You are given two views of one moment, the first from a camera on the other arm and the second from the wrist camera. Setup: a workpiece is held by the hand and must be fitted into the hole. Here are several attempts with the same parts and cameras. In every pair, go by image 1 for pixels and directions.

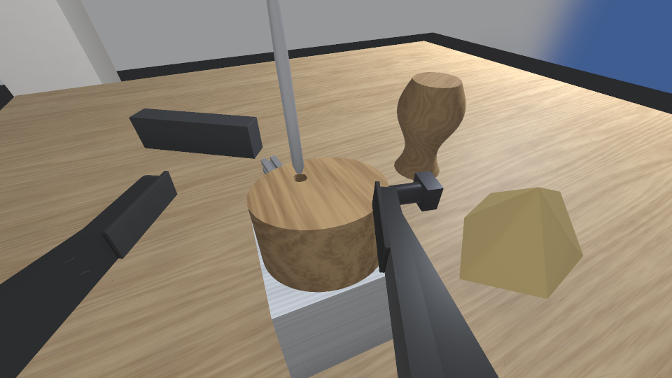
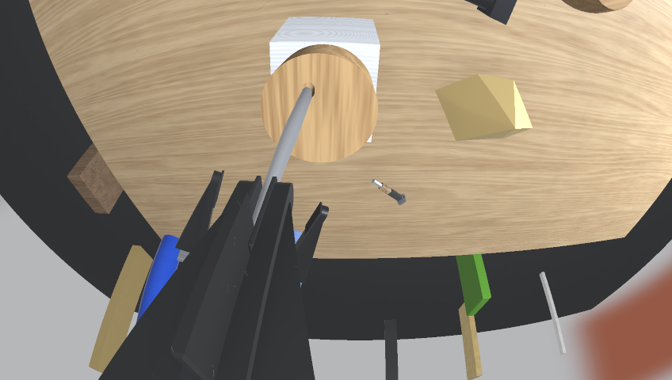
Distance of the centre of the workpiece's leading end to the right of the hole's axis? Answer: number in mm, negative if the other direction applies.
0.0
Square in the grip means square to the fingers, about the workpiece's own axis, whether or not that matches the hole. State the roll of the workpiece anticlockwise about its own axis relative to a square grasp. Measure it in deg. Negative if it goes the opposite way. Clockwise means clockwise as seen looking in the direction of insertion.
0.0
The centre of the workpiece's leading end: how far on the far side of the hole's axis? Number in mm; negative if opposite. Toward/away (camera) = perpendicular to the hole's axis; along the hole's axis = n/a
0.0
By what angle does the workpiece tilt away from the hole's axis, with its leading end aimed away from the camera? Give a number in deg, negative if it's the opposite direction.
0.0
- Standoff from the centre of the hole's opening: 4.0 mm

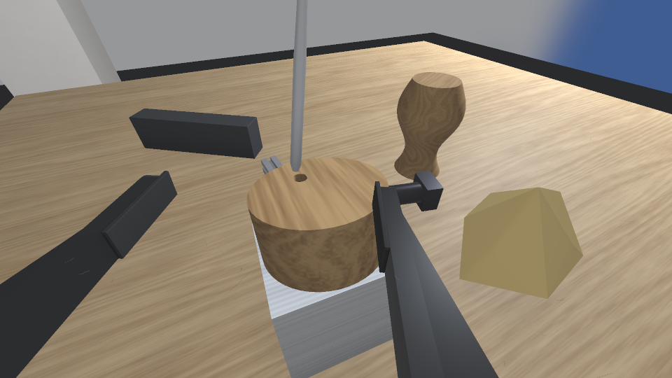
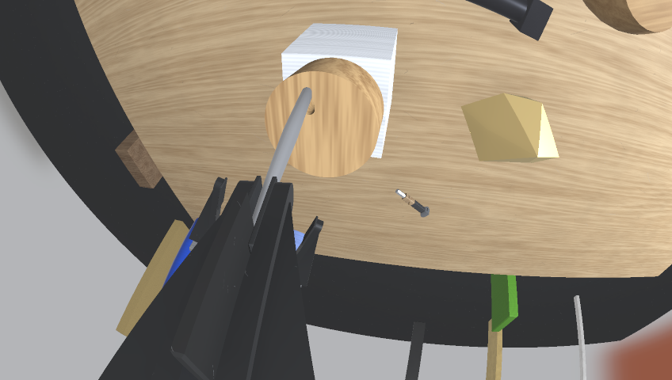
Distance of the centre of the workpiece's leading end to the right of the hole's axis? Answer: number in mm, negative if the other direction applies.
-2.1
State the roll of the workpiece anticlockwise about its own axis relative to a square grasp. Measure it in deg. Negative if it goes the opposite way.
0.0
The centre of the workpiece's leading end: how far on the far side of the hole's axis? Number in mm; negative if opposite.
9.9
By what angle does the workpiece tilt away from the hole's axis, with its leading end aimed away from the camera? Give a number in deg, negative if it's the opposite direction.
-3.8
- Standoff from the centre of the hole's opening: 0.5 mm

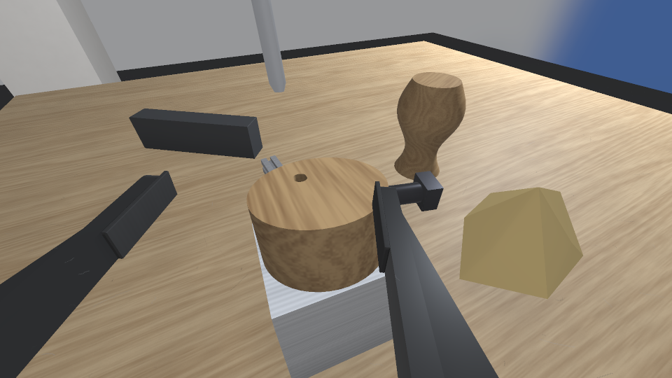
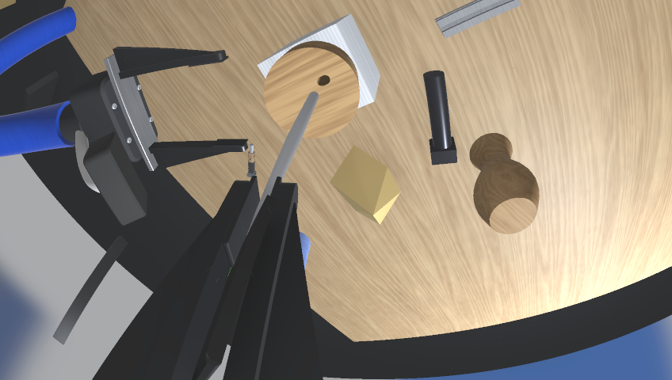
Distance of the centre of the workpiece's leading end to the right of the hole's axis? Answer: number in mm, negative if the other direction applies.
-3.6
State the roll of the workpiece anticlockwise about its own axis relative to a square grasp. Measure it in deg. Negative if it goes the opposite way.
-27.6
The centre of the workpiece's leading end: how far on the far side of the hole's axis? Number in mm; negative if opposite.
-1.1
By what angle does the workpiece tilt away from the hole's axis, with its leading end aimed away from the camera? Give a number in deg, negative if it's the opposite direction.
1.2
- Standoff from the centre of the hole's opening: 48.6 mm

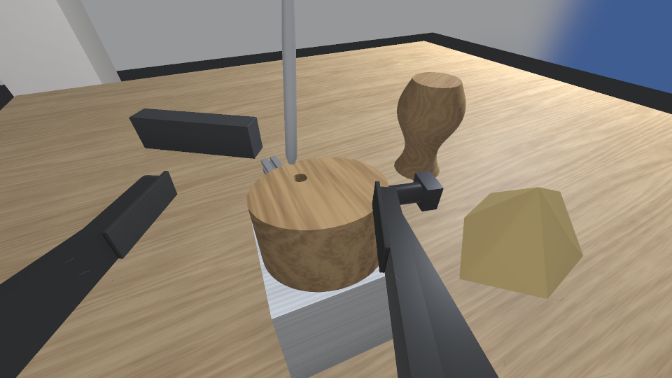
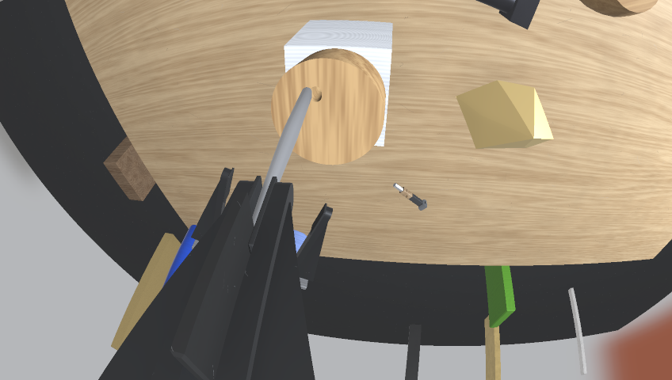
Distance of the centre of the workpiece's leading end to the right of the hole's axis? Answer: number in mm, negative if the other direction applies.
-3.5
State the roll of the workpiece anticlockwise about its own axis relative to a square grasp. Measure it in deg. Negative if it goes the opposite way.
0.0
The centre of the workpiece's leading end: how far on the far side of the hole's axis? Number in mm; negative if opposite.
3.4
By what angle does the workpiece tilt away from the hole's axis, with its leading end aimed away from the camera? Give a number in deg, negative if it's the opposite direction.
-1.6
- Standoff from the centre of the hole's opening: 8.6 mm
